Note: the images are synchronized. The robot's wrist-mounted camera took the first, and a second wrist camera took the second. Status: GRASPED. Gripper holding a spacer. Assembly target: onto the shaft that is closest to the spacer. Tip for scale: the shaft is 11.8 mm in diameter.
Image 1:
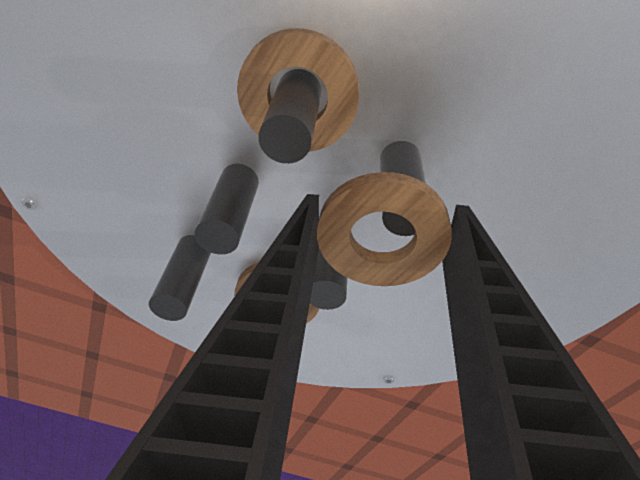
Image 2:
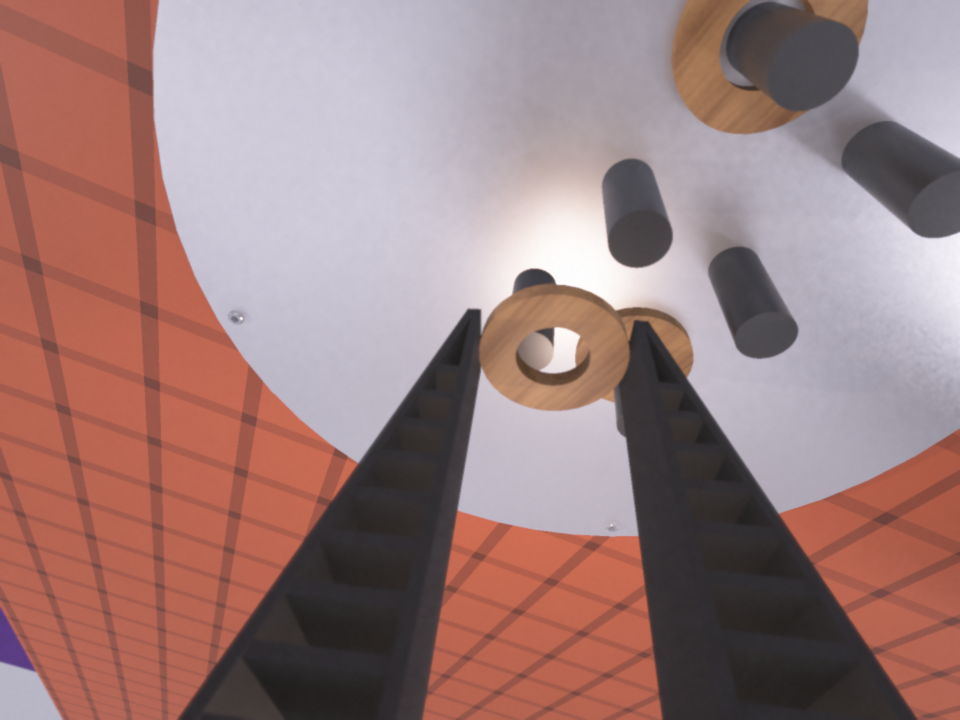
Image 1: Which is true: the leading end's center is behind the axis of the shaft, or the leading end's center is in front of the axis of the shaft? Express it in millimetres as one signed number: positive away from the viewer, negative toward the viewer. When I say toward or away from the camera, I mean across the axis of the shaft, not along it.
2
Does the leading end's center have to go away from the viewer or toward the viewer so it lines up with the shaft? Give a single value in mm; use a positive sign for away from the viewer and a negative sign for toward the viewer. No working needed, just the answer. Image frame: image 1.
-2
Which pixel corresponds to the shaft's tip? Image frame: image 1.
[406, 217]
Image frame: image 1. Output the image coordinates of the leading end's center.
[383, 227]
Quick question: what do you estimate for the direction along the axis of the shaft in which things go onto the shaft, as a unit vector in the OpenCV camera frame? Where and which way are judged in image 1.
[0.08, -0.63, 0.77]
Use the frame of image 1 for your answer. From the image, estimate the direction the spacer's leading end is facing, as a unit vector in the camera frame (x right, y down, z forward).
[0.11, -0.63, 0.77]
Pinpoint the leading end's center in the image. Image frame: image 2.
[552, 345]
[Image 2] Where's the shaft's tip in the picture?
[527, 352]
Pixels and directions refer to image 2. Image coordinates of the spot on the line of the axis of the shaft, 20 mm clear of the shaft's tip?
[520, 414]
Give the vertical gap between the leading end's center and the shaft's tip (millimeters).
1
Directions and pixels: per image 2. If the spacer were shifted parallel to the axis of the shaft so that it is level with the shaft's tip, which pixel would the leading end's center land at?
[552, 343]
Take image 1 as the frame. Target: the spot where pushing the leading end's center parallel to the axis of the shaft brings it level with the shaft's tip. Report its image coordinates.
[382, 225]
